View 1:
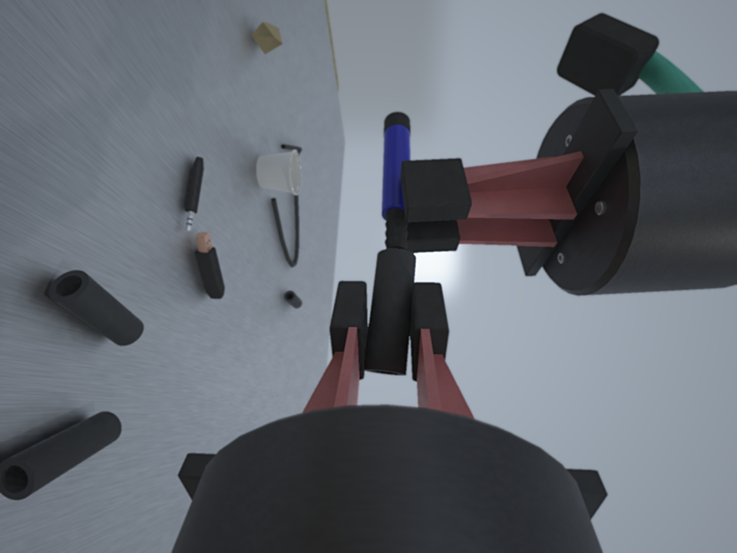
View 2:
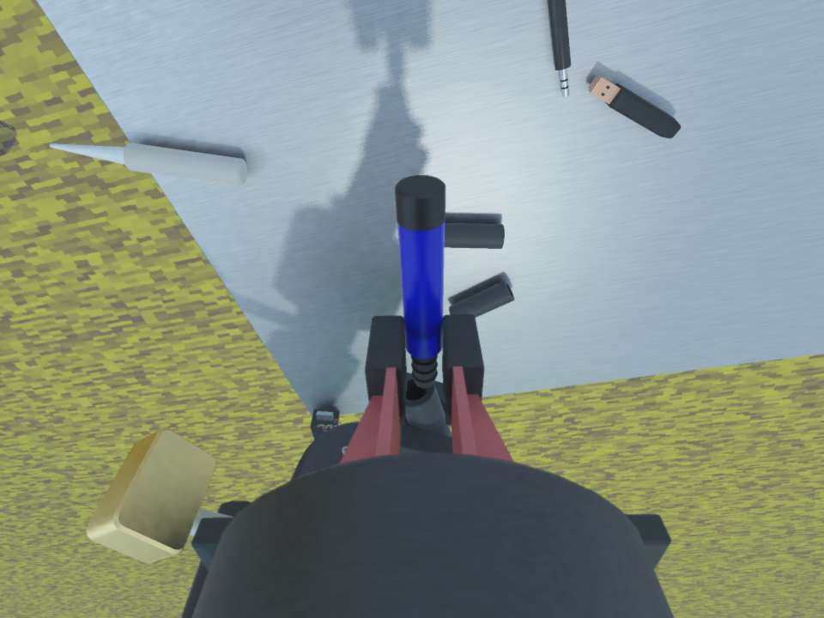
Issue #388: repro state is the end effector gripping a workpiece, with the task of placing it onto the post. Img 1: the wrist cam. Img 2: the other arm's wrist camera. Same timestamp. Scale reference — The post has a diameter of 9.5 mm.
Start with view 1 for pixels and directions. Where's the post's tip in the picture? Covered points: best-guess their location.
x=396, y=251
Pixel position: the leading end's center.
x=396, y=255
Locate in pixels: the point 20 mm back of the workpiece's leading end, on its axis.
x=391, y=305
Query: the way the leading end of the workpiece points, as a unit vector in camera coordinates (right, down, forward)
[0.12, -0.94, 0.31]
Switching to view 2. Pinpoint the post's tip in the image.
x=424, y=380
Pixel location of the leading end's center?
x=414, y=389
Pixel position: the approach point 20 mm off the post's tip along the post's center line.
x=425, y=412
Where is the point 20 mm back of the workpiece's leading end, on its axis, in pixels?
x=425, y=415
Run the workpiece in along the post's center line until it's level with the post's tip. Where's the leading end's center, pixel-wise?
x=414, y=380
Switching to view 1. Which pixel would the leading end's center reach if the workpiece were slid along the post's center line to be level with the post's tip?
x=396, y=245
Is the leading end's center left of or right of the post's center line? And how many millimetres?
0 mm
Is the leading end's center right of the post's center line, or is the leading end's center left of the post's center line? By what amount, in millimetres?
0 mm
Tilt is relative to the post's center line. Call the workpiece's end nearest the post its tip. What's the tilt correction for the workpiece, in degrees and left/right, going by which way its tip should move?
5° left
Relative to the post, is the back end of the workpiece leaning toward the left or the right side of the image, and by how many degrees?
Toward the left side, 5 degrees
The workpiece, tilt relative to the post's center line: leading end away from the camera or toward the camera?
toward
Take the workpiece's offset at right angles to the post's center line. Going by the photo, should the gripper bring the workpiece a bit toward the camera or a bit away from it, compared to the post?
A bit away from the camera, 4 mm.
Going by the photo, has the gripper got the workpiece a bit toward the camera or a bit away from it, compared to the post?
A bit toward the camera, 4 mm.
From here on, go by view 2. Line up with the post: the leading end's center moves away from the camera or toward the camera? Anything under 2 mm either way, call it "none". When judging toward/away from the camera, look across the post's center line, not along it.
none
